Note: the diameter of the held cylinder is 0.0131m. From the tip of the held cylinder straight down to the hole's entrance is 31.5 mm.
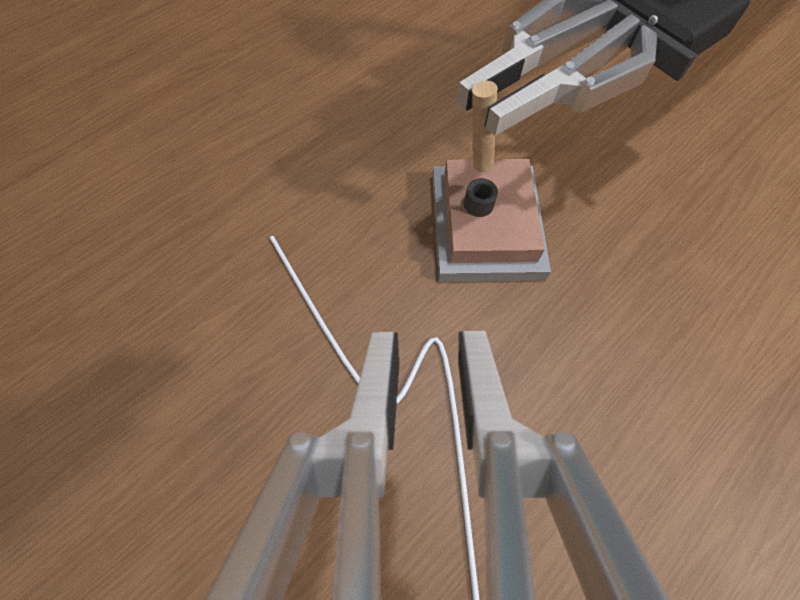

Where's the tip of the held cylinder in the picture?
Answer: (483, 164)
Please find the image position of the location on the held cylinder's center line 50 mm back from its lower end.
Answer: (484, 96)
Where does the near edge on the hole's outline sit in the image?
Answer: (480, 197)
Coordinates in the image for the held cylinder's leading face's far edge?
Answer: (485, 156)
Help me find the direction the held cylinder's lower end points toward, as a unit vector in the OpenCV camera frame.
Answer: [0.14, 0.48, 0.87]
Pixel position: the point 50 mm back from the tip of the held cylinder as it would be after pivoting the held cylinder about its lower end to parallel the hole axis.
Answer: (498, 100)
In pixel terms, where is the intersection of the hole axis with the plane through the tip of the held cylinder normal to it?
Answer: (490, 158)
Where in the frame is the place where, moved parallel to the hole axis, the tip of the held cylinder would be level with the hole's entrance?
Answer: (475, 195)
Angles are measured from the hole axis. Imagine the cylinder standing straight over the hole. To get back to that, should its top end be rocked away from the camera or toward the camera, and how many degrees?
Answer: Toward the camera, 2 degrees.
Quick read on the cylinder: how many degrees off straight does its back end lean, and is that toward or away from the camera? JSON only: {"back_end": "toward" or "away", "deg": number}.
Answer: {"back_end": "away", "deg": 2}
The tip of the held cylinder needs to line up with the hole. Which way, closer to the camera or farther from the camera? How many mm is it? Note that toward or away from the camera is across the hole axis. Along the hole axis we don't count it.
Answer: farther, 5 mm
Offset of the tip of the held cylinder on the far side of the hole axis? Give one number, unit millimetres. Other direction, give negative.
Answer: -5
